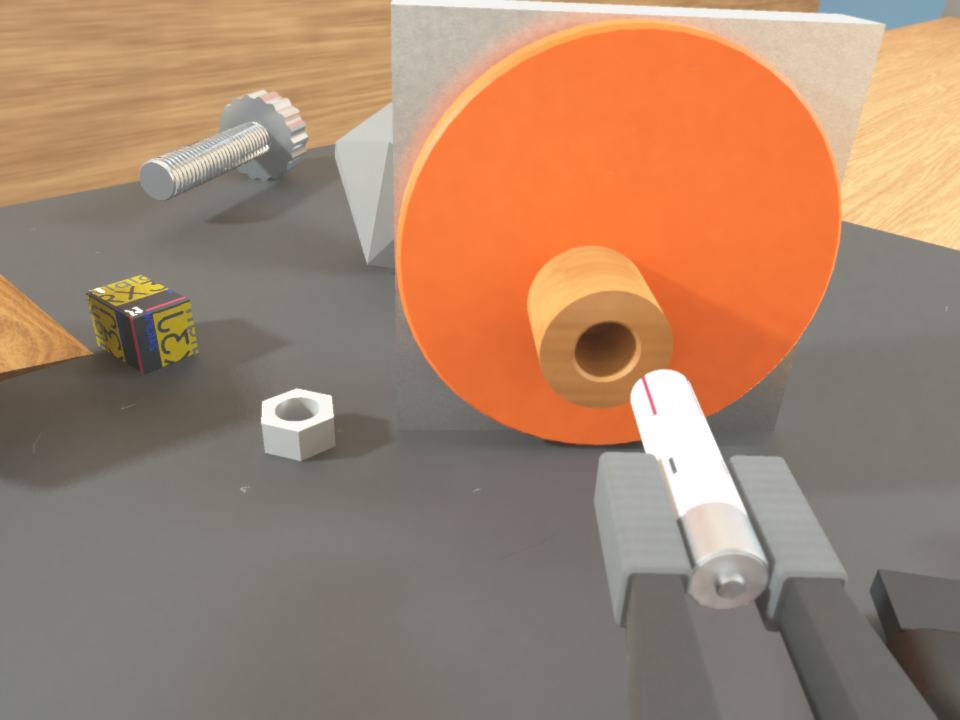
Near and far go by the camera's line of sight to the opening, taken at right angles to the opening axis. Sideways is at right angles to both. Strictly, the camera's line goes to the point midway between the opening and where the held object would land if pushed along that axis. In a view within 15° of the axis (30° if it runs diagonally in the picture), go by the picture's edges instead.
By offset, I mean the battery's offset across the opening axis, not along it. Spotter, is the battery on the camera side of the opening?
No

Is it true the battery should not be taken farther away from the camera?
Yes

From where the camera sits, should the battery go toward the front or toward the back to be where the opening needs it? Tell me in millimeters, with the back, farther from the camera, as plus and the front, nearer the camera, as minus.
-3.6 mm

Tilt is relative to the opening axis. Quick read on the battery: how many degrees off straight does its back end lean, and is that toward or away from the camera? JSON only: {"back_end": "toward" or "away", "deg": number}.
{"back_end": "toward", "deg": 2}

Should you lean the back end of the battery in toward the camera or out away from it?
away

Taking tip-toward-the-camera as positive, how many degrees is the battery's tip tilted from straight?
-2 degrees

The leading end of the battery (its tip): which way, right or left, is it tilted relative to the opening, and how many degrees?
Right, 3°

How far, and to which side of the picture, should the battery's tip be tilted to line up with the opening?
3° to the left

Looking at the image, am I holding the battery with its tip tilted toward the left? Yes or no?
No

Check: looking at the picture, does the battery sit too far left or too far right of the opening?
Too far right
